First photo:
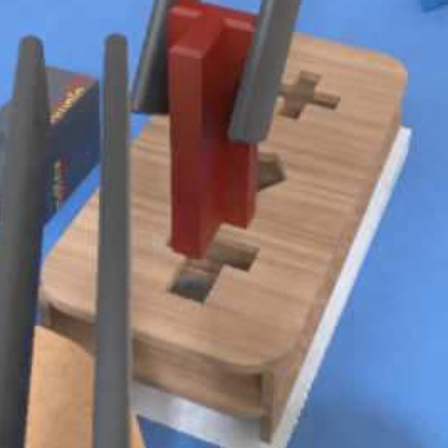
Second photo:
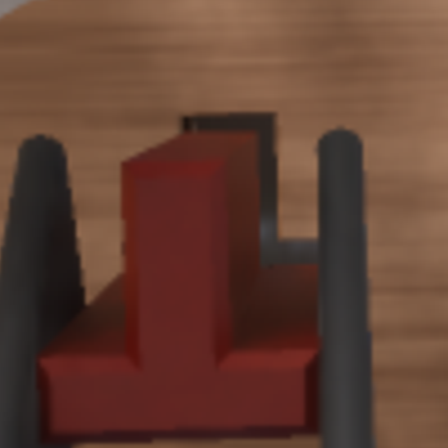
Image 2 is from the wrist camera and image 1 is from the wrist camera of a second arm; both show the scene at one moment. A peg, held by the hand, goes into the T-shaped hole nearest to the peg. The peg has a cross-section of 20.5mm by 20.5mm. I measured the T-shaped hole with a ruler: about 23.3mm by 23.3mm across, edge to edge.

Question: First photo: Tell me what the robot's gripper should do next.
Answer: It's lined up and straight, so slide it straight in.
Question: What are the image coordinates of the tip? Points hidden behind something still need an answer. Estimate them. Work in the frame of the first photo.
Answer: x=202, y=231
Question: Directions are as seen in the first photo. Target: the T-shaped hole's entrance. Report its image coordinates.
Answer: x=202, y=264
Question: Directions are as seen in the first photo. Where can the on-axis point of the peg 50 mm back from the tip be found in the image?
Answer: x=203, y=70
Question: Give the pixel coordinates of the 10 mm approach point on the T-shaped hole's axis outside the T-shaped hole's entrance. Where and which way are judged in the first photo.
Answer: x=202, y=236
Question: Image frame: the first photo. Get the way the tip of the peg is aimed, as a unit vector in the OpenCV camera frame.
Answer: [-0.01, 0.83, 0.55]
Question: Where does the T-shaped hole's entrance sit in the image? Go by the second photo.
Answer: x=230, y=220
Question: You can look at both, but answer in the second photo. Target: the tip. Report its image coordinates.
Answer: x=223, y=229
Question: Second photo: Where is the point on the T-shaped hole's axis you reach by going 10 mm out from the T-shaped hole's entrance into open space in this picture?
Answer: x=225, y=228
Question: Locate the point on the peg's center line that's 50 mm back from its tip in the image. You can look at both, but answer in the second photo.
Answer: x=187, y=284
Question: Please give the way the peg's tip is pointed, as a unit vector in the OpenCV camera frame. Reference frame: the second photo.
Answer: [-0.06, -0.04, 1.00]
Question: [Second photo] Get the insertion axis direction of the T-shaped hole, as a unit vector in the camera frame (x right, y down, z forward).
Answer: [-0.06, -0.03, 1.00]
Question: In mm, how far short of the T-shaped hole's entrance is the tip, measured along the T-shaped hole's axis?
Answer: 11.7 mm
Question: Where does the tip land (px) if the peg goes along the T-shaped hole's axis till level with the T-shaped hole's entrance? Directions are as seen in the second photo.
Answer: x=229, y=220
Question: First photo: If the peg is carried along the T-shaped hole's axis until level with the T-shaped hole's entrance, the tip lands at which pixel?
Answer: x=202, y=264
